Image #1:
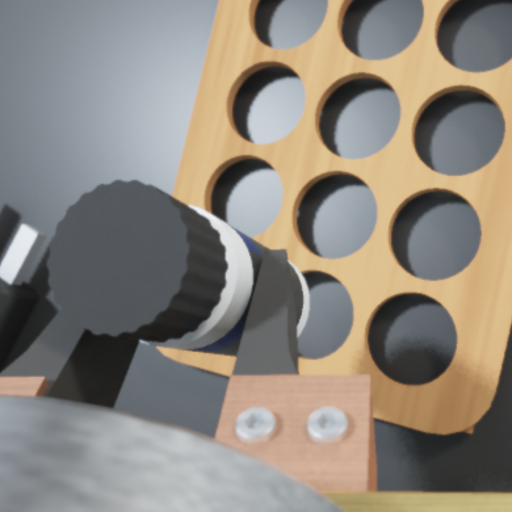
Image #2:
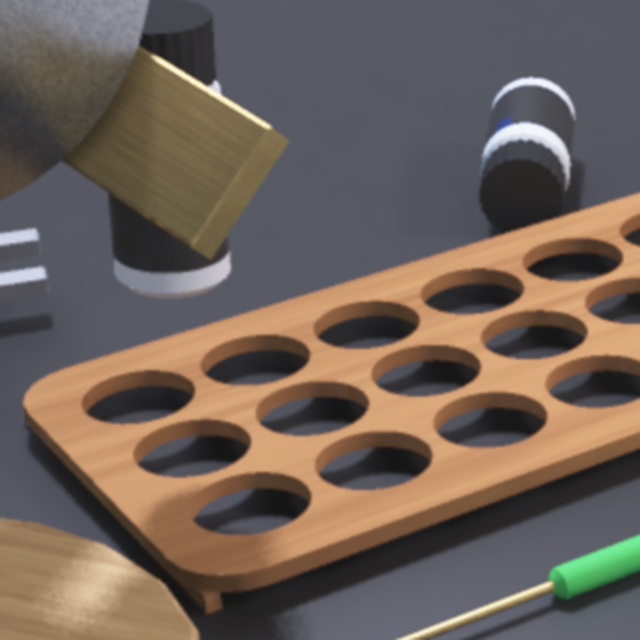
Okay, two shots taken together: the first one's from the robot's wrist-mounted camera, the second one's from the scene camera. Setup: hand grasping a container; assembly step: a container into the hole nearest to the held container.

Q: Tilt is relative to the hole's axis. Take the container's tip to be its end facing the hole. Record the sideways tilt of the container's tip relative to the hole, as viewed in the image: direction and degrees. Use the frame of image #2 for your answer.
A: Left, 4.5°

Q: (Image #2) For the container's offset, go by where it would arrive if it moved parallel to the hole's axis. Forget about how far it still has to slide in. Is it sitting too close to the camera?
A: Yes

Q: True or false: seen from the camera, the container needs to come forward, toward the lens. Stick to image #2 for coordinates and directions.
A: False

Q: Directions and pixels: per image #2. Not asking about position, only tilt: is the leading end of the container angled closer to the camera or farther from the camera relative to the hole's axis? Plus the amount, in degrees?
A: closer, 0.5°
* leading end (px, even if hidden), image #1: [261, 305]
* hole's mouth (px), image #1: [310, 314]
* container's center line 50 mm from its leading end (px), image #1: [124, 259]
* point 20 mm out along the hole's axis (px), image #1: [282, 311]
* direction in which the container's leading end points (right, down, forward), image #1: [0.24, 0.17, 0.96]
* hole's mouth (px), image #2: [192, 447]
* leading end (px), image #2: [173, 279]
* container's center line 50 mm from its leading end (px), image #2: [155, 26]
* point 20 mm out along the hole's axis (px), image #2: [178, 359]
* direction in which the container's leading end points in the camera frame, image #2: [-0.05, 0.87, 0.50]
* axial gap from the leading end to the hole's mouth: 38.1 mm
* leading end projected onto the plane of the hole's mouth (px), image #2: [201, 451]
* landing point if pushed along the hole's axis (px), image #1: [319, 313]

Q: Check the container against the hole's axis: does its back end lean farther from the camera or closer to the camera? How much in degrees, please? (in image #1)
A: closer, 1.5°

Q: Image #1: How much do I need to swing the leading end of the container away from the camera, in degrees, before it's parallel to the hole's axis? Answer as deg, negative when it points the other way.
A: -1.5
